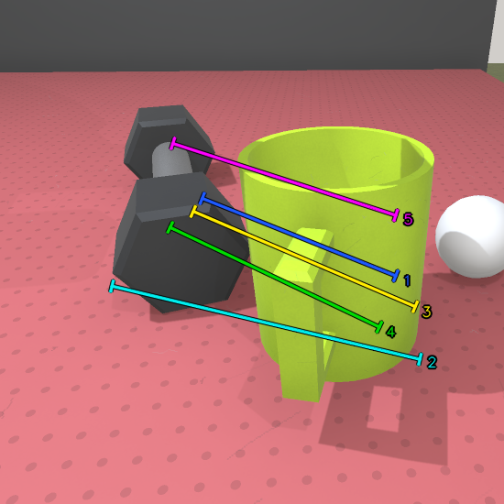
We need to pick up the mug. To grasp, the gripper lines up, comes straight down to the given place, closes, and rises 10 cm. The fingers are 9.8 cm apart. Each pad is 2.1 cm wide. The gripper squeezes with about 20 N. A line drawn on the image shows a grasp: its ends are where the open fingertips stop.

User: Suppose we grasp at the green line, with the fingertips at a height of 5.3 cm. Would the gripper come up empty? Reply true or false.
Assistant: false
